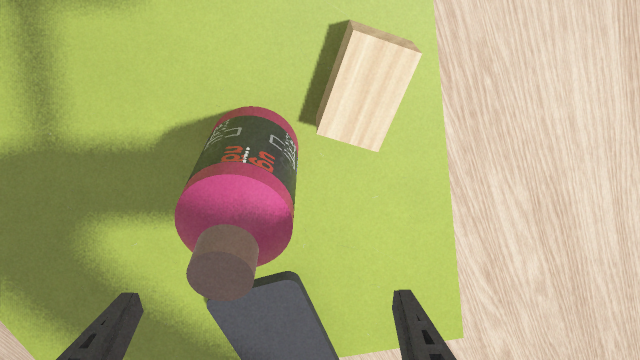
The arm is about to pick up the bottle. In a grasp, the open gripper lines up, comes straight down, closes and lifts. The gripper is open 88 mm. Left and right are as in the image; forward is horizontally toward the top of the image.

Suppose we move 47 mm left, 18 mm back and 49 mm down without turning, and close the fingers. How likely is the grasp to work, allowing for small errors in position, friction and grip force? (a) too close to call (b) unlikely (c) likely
a

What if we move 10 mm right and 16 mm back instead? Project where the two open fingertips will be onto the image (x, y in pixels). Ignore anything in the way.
(179, 332) and (417, 329)
